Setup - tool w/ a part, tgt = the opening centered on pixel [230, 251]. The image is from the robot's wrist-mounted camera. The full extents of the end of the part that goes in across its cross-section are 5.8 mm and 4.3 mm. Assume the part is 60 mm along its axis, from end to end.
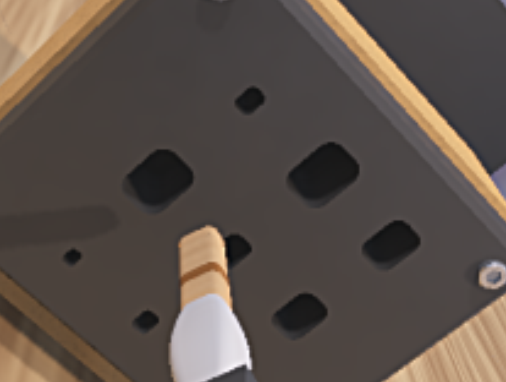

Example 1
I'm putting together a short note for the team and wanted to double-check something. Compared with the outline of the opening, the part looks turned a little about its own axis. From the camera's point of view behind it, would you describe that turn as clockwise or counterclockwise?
Clockwise

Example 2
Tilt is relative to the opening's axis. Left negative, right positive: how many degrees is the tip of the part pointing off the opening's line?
-3°

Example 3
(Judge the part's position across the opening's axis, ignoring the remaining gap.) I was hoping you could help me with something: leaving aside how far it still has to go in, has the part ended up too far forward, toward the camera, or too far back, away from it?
forward

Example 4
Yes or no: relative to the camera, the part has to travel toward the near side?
No

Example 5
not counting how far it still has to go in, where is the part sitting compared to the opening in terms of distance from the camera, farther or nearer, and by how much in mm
nearer, 7 mm

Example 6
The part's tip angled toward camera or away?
toward

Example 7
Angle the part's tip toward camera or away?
away

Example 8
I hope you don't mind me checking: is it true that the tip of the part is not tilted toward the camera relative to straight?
No

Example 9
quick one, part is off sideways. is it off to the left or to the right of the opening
to the left

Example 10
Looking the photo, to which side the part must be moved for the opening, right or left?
Right

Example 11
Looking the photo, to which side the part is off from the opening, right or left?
Left
